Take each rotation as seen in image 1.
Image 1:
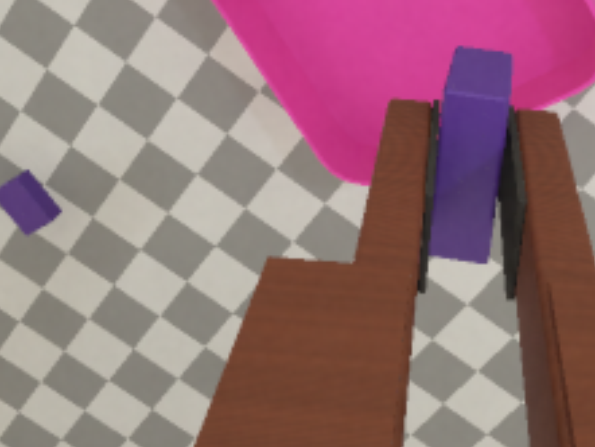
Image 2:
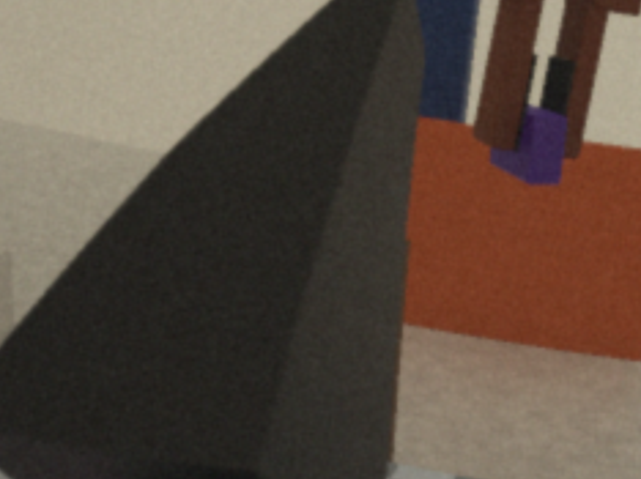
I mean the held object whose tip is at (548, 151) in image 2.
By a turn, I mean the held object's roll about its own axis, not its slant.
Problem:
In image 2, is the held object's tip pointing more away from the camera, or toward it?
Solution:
toward
